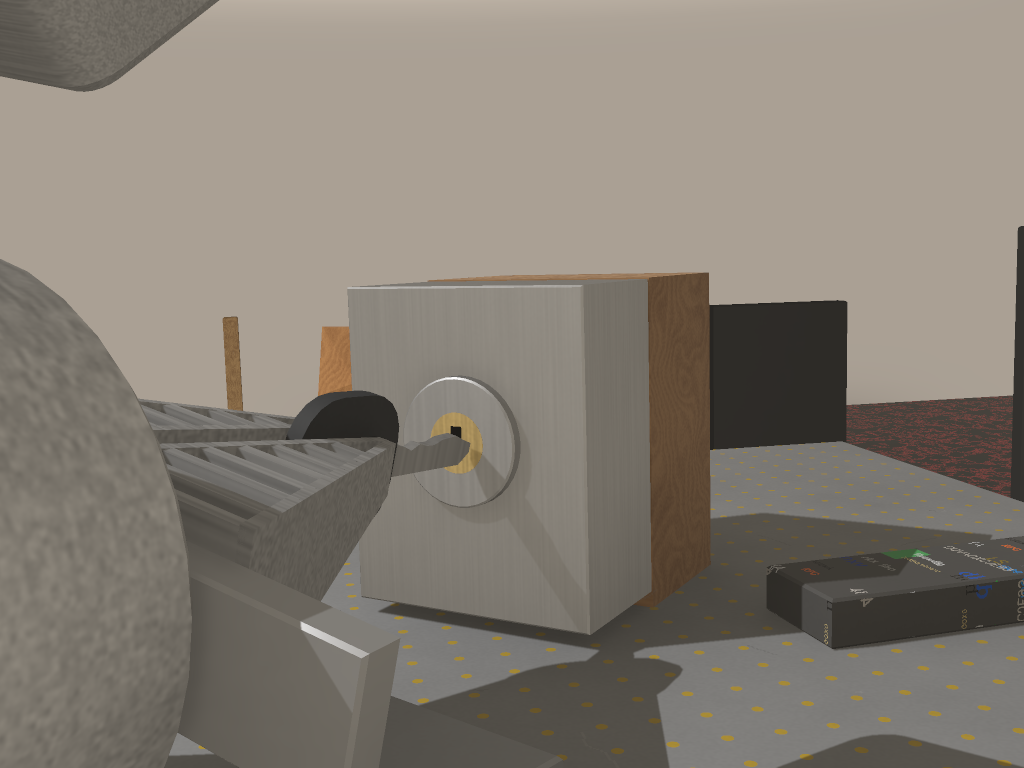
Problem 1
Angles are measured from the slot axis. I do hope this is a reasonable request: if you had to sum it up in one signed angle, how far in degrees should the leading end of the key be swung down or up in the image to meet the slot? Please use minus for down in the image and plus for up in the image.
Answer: +5°
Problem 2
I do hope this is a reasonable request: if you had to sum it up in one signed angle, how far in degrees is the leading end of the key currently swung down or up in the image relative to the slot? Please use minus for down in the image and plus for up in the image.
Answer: -5°
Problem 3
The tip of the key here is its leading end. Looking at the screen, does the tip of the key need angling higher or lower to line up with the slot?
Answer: Higher
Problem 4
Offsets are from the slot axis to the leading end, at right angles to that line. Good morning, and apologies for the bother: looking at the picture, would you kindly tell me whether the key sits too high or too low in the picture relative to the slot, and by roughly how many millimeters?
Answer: Too low, by 1 mm
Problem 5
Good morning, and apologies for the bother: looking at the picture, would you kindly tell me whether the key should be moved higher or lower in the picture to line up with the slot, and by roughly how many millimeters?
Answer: Higher, by 1 mm
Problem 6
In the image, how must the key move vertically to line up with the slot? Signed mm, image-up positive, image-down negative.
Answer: +1 mm
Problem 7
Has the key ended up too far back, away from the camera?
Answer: No
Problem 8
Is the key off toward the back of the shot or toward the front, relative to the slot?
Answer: Toward the front
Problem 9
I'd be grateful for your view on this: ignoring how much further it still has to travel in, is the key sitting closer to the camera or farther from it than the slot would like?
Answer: closer
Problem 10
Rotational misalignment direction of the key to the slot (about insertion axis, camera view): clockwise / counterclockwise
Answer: clockwise
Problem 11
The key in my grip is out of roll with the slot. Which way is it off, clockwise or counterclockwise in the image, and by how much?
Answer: Clockwise, by 13°.
